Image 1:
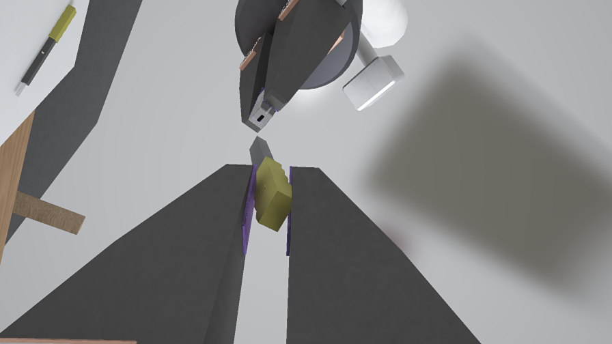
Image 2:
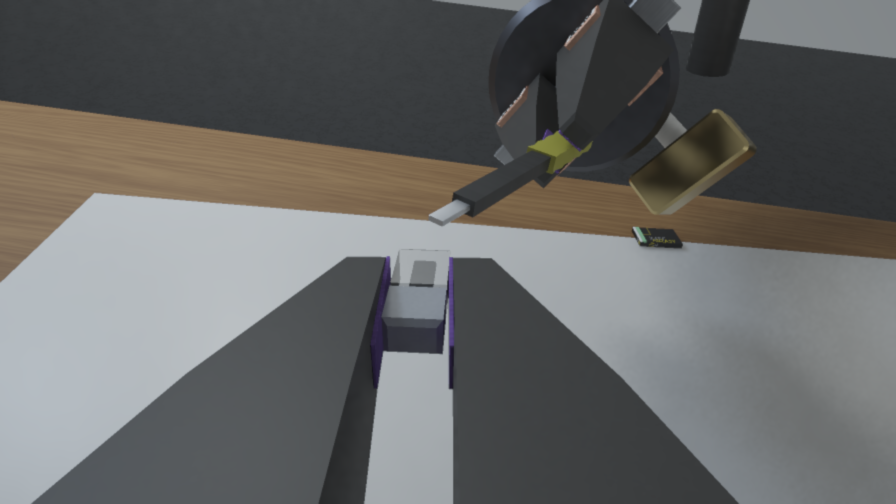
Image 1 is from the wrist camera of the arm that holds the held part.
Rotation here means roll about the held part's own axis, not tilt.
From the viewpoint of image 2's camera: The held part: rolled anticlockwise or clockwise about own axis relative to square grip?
Anticlockwise

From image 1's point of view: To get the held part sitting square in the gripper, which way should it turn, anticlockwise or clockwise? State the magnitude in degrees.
Anticlockwise, 29 deg

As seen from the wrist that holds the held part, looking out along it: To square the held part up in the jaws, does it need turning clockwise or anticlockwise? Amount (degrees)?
Anticlockwise, 29 deg
